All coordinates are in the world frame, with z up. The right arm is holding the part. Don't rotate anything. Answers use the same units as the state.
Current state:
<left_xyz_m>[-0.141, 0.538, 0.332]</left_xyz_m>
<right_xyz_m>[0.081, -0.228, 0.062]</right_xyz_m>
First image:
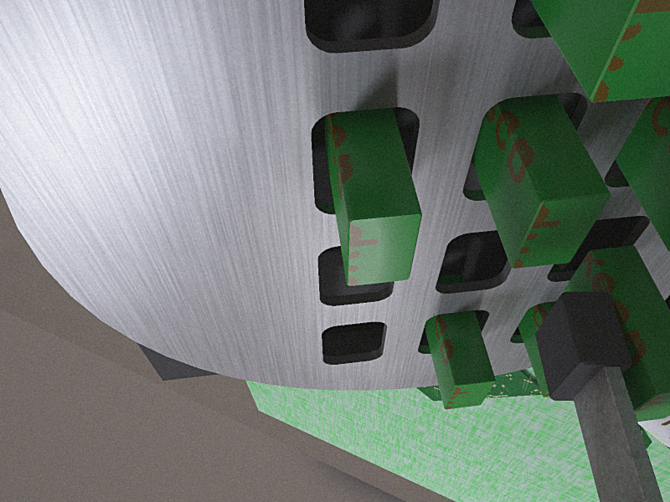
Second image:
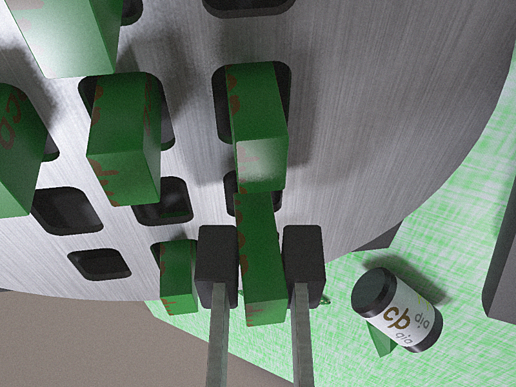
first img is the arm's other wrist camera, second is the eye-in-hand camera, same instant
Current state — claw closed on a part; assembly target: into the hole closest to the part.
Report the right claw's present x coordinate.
0.081 m
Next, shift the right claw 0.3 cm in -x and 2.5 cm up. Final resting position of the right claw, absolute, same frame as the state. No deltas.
[0.078, -0.228, 0.087]
